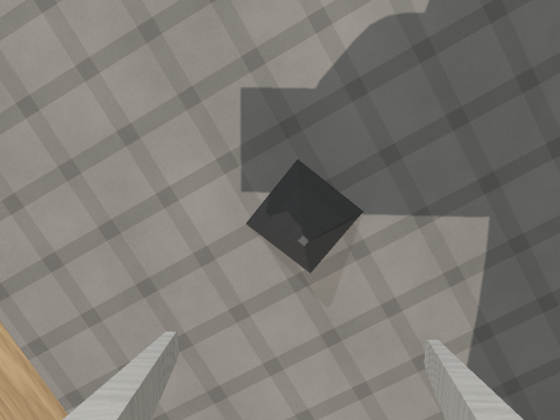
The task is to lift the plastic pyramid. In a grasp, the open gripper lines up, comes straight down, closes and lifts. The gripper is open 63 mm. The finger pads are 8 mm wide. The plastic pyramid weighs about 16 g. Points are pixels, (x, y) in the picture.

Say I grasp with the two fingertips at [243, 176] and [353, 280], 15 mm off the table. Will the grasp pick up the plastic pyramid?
Yes
